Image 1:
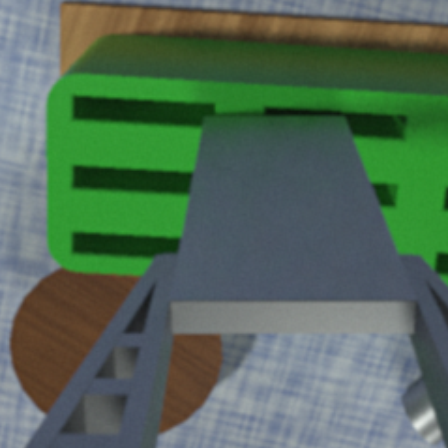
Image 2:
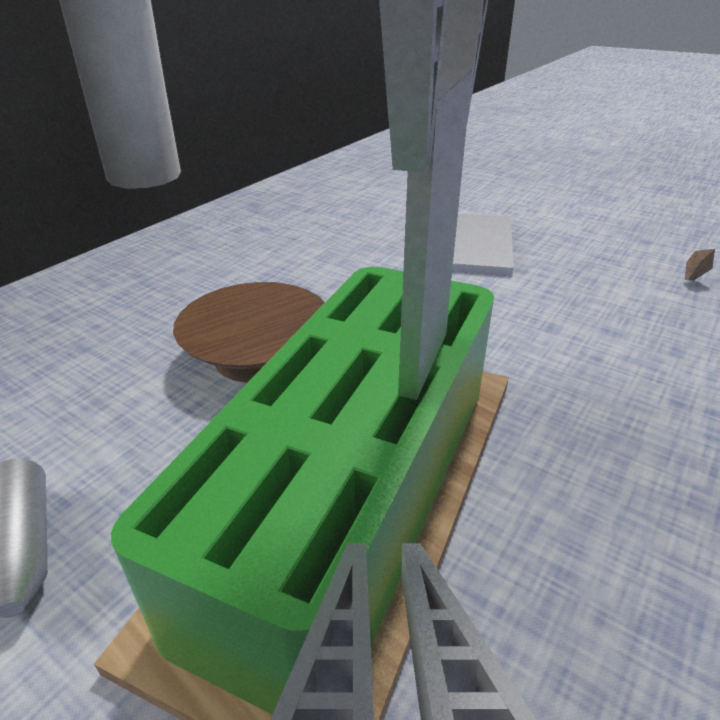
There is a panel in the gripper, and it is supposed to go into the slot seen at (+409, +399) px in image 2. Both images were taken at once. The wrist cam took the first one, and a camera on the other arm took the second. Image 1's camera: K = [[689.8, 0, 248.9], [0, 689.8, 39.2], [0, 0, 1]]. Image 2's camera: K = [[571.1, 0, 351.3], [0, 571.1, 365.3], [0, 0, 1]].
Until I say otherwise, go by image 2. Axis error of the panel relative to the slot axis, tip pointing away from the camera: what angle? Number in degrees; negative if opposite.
0

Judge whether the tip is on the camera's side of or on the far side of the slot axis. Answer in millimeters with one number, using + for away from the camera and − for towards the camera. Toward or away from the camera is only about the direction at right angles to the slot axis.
18

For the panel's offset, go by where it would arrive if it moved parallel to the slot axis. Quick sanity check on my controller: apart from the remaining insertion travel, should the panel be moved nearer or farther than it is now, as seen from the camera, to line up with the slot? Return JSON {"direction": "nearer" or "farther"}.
{"direction": "nearer"}

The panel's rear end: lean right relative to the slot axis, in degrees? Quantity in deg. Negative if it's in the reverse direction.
0

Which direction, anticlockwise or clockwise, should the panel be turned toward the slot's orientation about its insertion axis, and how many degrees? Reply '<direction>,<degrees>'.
clockwise,4

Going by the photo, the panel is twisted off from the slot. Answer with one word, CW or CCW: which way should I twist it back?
CW
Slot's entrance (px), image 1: [335, 123]
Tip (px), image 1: [274, 126]
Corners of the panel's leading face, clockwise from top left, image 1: [204, 115], [344, 115], [343, 136], [204, 136]
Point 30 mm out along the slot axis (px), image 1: [349, 164]
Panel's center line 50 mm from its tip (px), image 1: [281, 204]
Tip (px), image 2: [423, 363]
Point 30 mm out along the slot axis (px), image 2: [413, 323]
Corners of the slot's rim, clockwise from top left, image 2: [419, 362], [439, 366], [397, 443], [374, 436]
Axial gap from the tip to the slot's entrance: 2 mm
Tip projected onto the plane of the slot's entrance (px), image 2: [423, 368]
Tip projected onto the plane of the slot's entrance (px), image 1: [273, 123]

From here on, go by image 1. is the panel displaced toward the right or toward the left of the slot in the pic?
toward the left

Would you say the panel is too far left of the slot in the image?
Yes
